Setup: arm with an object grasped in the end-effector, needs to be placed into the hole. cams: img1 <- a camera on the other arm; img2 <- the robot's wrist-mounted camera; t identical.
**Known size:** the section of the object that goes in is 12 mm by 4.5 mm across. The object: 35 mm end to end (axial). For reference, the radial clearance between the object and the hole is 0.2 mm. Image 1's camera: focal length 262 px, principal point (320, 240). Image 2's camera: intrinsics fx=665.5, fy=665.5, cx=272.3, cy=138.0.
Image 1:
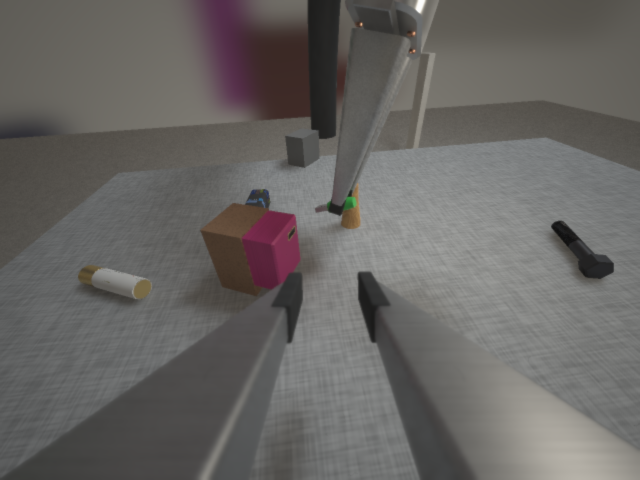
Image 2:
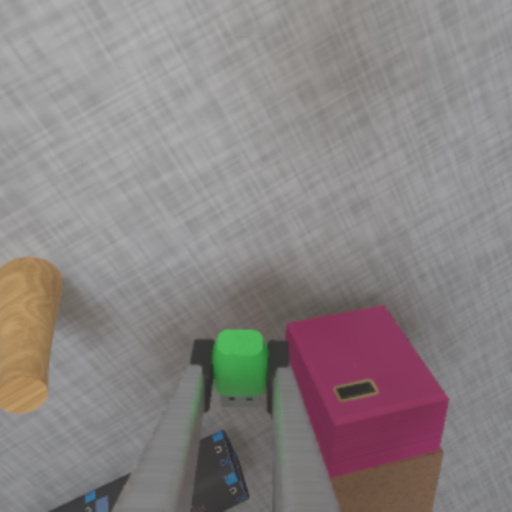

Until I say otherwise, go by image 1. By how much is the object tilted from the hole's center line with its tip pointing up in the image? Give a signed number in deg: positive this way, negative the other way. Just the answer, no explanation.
-17
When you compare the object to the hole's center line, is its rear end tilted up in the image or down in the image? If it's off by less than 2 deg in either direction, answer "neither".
Up
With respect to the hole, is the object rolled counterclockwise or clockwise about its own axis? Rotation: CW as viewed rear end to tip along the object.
Clockwise
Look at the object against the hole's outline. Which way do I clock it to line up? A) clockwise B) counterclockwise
B
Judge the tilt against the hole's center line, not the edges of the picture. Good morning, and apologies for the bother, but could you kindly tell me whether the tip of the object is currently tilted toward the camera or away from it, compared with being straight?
Away
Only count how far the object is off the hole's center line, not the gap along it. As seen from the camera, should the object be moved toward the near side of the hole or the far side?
near
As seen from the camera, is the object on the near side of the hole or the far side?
far
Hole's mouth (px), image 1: (291, 233)
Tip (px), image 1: (317, 209)
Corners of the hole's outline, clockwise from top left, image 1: (294, 226), (295, 231), (288, 240), (288, 235)
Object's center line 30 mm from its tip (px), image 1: (349, 203)
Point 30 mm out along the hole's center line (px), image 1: (327, 239)
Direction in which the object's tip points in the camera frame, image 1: [-0.92, 0.12, 0.38]
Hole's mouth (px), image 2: (356, 390)
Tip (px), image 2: (241, 400)
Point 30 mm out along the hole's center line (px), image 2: (364, 319)
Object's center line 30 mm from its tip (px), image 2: (240, 351)
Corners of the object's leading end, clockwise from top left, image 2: (222, 392), (260, 393), (260, 407), (221, 407)
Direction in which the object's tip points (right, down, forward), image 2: [-0.03, 0.73, 0.69]
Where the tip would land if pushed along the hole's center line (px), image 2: (240, 418)
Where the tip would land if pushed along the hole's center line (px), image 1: (309, 207)
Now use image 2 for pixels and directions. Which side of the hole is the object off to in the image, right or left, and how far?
Left, 36.5 mm
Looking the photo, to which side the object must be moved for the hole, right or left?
Right
